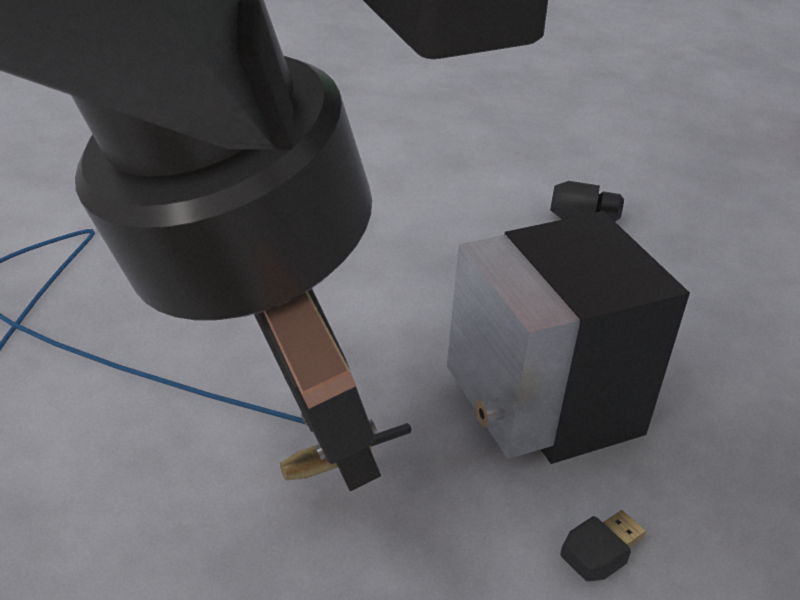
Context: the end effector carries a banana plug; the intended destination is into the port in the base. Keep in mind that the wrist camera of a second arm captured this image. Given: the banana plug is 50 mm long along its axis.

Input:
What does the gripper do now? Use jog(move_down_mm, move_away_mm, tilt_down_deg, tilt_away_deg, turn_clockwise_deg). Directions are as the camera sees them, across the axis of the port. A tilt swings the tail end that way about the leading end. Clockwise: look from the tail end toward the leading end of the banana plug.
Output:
jog(2.1, 0.2, -3, 3, 0)
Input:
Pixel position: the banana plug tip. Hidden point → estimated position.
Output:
[409, 427]
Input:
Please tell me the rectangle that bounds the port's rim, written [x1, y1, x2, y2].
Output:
[479, 407, 484, 419]
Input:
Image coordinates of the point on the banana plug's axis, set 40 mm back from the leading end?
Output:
[309, 462]
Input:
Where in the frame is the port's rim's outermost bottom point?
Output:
[483, 419]
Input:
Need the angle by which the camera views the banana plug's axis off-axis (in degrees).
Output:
69°
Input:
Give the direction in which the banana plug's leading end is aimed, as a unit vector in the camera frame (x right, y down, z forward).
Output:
[0.89, -0.25, 0.38]
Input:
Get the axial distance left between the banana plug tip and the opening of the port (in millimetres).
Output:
29.0 mm
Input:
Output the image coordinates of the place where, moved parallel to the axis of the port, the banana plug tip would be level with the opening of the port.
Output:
[480, 408]
